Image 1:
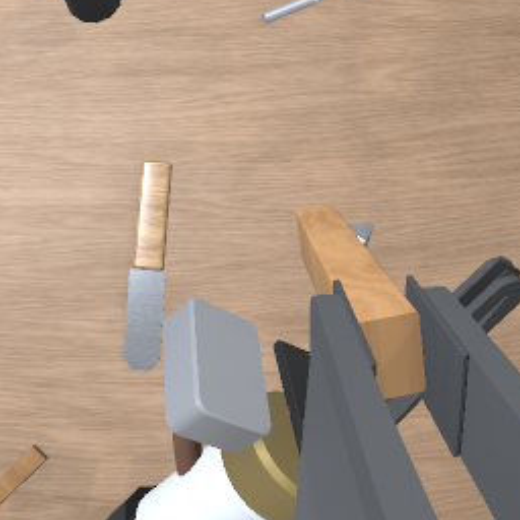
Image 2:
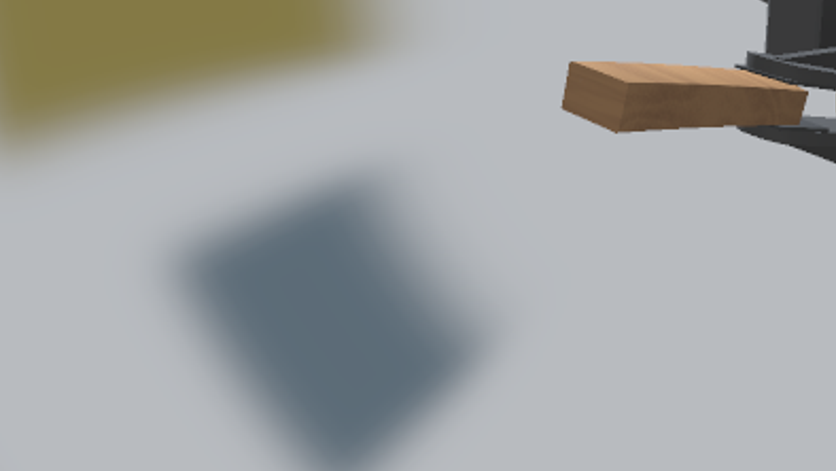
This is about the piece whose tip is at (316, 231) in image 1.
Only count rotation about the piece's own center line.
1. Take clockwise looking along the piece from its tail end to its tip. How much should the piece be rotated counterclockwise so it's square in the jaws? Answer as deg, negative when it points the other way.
-7
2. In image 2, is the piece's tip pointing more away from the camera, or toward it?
Toward
